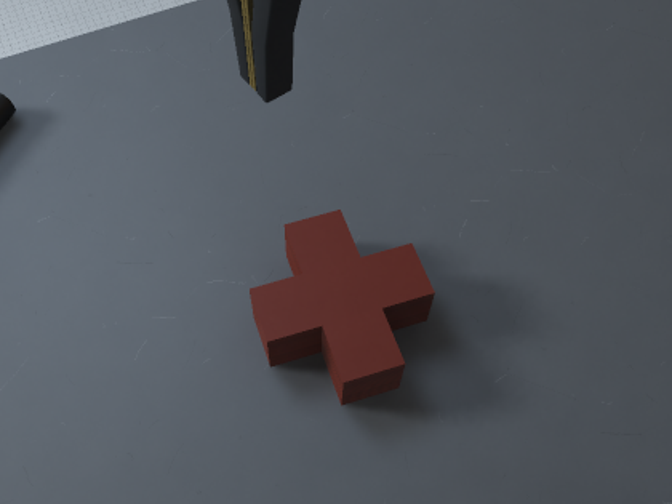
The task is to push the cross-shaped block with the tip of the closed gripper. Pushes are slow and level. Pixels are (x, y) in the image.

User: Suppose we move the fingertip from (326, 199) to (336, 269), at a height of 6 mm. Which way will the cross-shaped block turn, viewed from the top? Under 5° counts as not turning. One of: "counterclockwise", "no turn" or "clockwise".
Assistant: no turn
